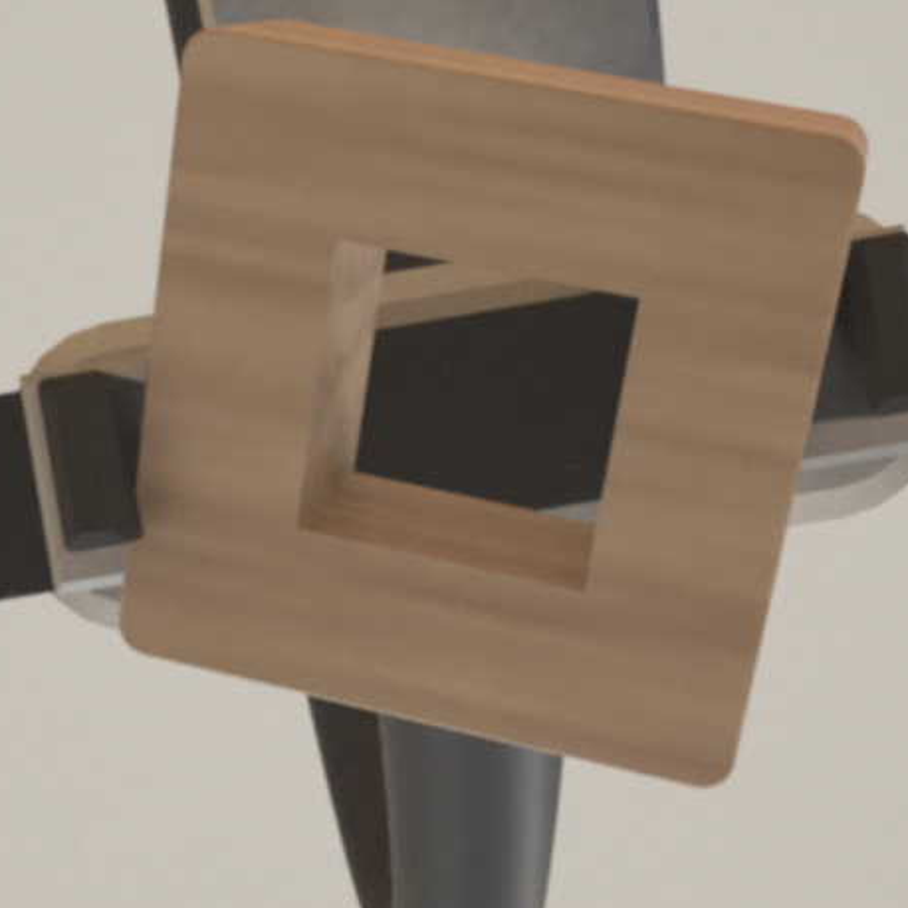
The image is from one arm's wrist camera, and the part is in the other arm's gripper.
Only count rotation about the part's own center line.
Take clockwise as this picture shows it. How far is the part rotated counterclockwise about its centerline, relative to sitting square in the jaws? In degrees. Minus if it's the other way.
-18.7
